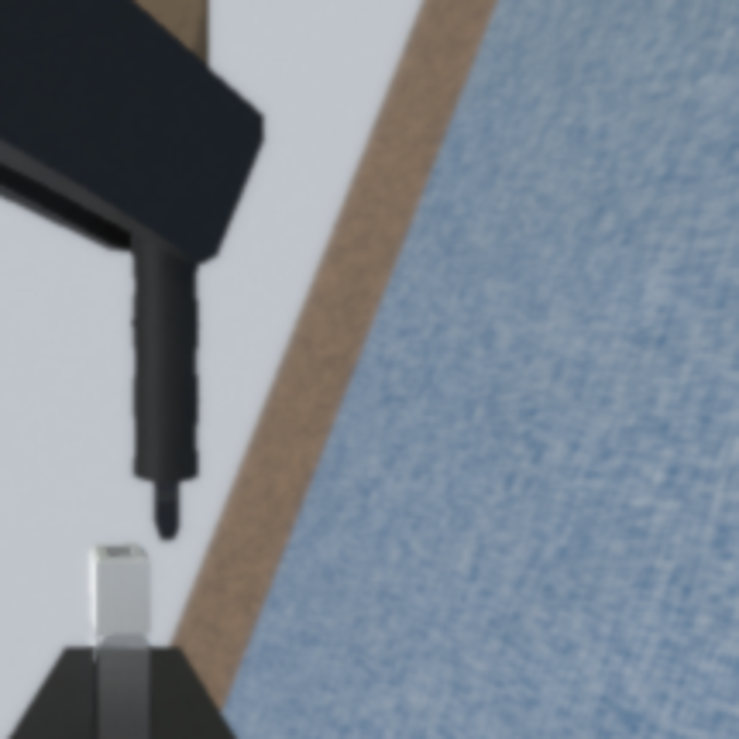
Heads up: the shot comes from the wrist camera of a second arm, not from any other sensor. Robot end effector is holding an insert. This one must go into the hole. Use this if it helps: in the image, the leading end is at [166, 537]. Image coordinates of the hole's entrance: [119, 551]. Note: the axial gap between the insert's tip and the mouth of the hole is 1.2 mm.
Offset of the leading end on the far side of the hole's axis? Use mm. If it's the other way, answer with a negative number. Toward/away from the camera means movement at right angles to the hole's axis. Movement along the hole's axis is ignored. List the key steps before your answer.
Leading end at [166, 537], hole at [119, 551]
Gap along the axis ≈ 1.2 mm
Pushed straight in, it lands at [166, 550]
Its miss has a component of 0.4 px away from the camera
Scale that way ≈ 2.5 px/mm
Offset = 0.4 / 2.5 = 0.2 mm
So: +0.2
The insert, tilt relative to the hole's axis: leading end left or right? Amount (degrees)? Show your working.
Leading end at [166, 537]
30 mm back along its center line: [165, 216]
If it were straight, that would be at [164, 214]
The difference has a component of 1.1 px right
At about 11.0 px/mm, that's 1.1 / 11.0 = 0.1 mm
Its rear end leans asin(0.1 / 30) = 0° that way
So: 0°
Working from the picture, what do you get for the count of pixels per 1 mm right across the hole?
10.7
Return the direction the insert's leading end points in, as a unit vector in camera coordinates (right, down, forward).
[0.01, 0.99, 0.15]
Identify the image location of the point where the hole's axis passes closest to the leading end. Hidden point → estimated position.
[119, 538]
